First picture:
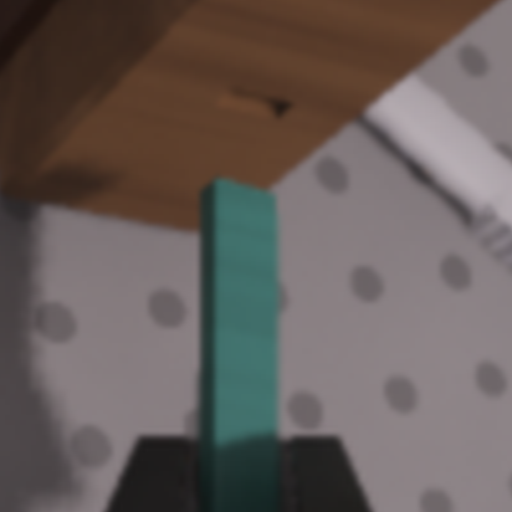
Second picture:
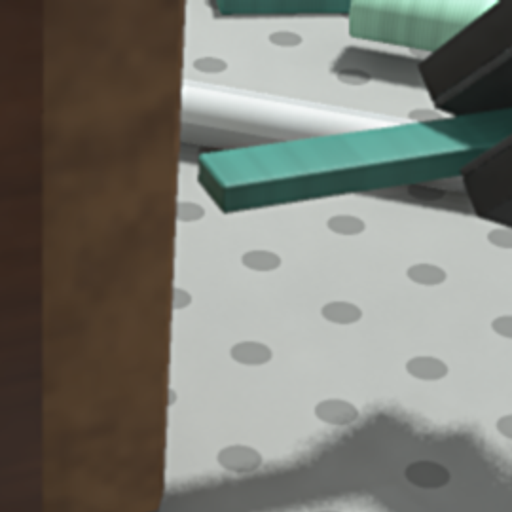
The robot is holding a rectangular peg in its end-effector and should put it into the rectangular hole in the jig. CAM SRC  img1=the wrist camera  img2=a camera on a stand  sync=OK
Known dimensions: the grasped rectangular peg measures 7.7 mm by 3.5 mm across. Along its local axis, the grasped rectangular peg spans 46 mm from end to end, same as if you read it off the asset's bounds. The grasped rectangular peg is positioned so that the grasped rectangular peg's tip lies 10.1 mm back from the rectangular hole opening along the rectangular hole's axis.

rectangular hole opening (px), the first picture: [254, 104]
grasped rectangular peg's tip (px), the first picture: [238, 190]
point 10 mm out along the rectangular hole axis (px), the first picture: [259, 189]
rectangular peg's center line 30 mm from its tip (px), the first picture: [238, 460]
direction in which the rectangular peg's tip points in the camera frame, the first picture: [0.00, -0.95, 0.32]
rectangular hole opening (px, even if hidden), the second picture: [117, 184]
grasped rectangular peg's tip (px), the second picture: [209, 184]
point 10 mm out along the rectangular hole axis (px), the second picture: [201, 168]
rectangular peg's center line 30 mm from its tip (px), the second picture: [455, 146]
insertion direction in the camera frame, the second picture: [-0.90, 0.23, -0.37]
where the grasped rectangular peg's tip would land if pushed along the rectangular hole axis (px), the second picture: [124, 200]
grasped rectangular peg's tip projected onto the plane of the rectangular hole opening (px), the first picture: [233, 104]

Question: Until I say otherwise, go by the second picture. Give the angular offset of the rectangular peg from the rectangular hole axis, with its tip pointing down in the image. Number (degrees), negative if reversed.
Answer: -2

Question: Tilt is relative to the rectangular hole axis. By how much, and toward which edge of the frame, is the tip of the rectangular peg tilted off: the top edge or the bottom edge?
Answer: 2° toward the top edge

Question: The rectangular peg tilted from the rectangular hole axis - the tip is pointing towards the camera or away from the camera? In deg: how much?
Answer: away, 3 degrees
